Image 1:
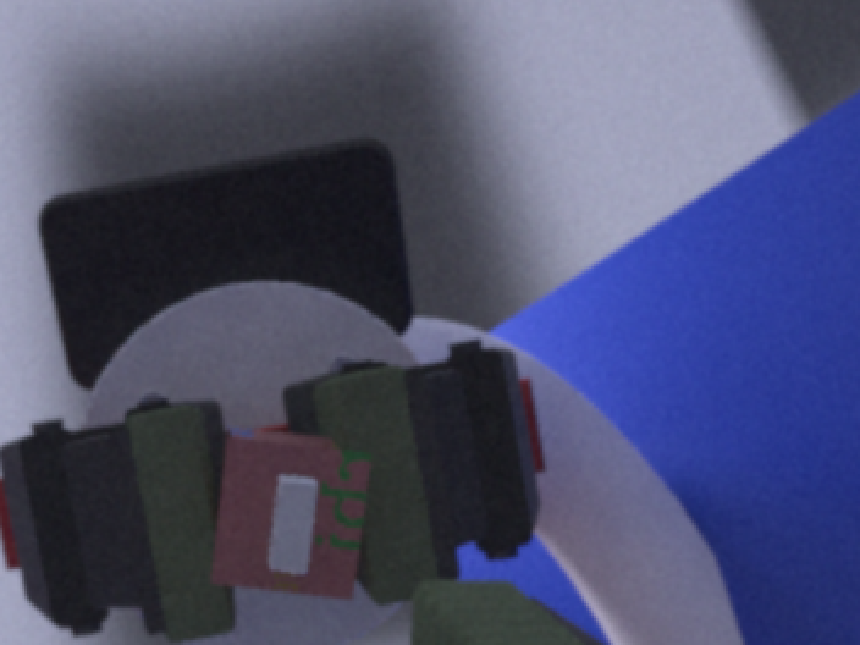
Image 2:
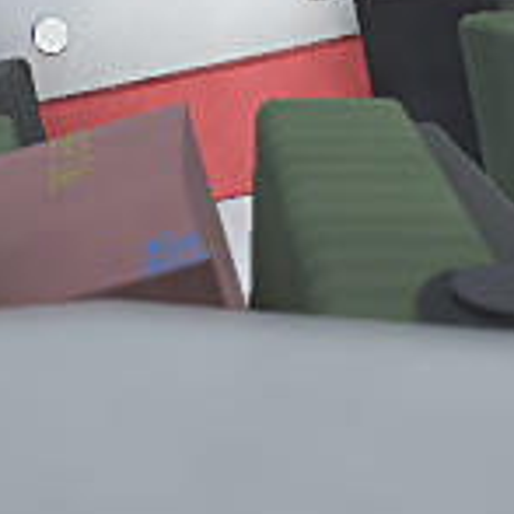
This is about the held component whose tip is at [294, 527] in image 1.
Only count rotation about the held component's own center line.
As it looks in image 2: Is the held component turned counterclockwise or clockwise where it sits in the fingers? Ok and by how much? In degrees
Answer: counterclockwise, 17 degrees

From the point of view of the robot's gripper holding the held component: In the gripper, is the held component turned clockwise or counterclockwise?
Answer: counterclockwise

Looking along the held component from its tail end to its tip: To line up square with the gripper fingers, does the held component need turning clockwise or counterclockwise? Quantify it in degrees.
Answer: clockwise, 17 degrees

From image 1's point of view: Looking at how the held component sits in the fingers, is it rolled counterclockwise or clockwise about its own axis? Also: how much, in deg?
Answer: clockwise, 17 degrees

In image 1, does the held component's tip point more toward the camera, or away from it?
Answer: toward
